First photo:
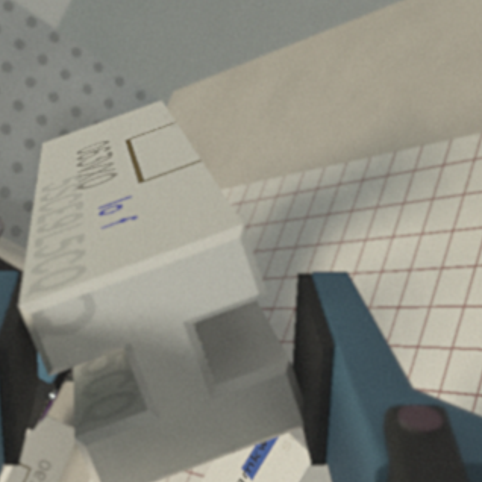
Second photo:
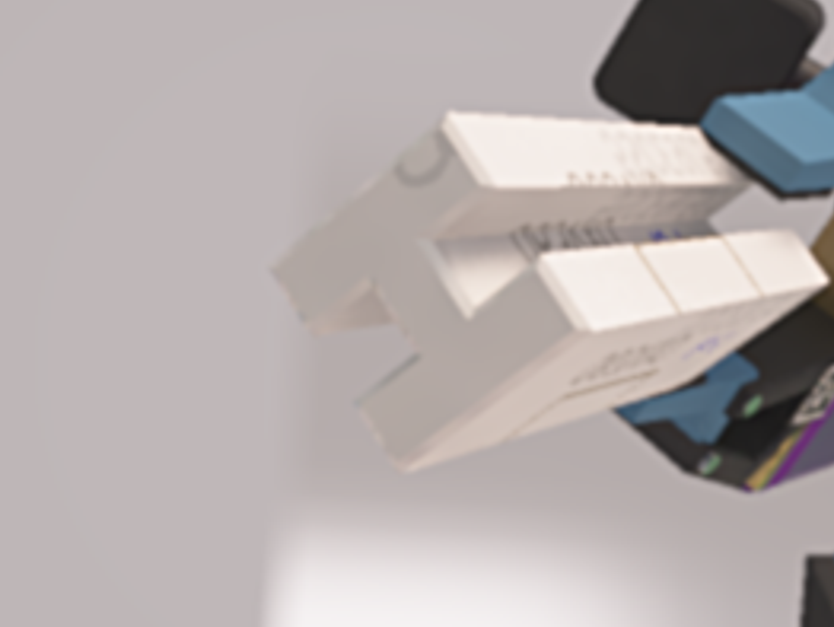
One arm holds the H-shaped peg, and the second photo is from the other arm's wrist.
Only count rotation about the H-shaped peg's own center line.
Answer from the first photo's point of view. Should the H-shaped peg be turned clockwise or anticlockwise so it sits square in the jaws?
Clockwise
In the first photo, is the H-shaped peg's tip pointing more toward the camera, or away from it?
Away
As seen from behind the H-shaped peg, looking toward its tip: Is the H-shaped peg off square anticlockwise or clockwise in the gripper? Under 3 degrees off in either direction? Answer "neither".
Anticlockwise
